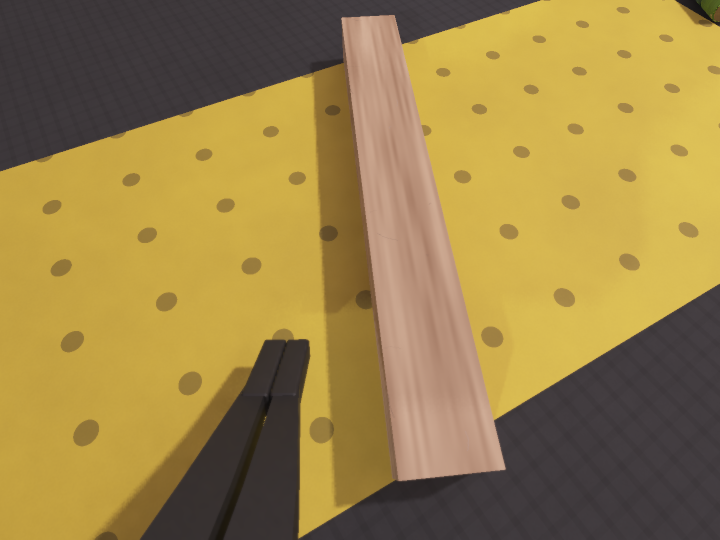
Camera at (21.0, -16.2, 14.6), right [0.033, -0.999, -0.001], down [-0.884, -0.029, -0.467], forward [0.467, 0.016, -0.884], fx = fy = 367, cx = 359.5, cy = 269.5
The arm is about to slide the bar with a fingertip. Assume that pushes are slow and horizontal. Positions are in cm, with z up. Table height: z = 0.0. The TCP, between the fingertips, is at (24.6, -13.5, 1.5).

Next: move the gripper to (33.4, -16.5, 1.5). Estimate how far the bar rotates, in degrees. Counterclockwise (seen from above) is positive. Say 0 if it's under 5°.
0
